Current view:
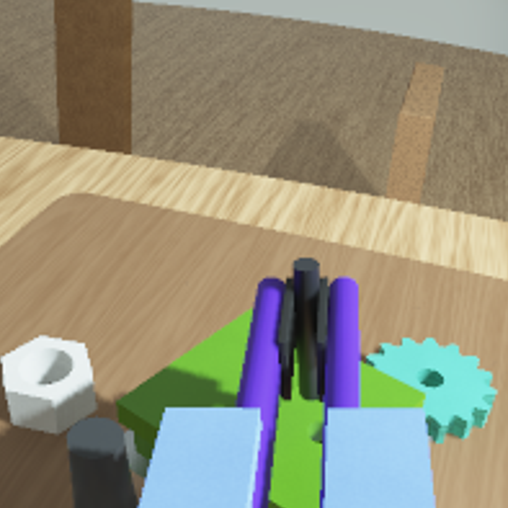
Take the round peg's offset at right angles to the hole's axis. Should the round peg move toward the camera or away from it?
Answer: toward
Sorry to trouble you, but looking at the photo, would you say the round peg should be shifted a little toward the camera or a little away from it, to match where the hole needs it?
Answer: toward
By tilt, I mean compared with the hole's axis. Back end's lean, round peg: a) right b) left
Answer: b
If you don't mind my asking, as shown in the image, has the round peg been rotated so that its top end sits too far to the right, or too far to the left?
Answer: Its top end sits 7° too far to the left.
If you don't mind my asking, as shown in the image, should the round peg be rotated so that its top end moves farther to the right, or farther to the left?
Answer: Its top end should move 7° farther to the right.
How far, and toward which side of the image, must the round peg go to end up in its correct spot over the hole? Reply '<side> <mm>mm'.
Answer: right 4mm
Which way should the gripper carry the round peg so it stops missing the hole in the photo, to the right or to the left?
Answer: It should carry it to the right.
